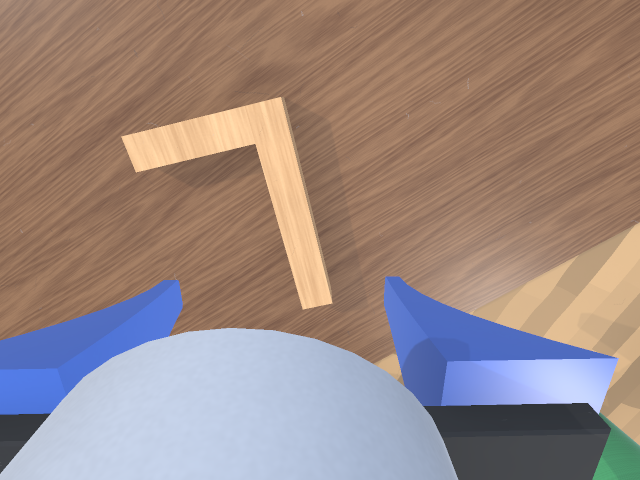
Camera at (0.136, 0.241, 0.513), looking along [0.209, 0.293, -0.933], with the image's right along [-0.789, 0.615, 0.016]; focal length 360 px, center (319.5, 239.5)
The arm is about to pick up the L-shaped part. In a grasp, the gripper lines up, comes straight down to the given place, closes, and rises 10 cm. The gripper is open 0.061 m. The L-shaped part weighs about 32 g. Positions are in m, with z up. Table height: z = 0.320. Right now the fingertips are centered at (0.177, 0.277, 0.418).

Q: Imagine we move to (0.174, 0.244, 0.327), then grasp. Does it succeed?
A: No.

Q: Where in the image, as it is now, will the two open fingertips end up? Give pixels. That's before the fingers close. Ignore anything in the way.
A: (199, 156) and (319, 155)

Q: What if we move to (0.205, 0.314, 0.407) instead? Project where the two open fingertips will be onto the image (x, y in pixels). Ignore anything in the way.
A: (210, 387) and (372, 384)

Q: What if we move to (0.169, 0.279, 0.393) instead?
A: (224, 250) and (393, 248)

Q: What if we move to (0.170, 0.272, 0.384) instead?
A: (213, 230) and (374, 228)

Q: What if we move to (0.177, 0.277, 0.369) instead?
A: (220, 235) and (363, 233)
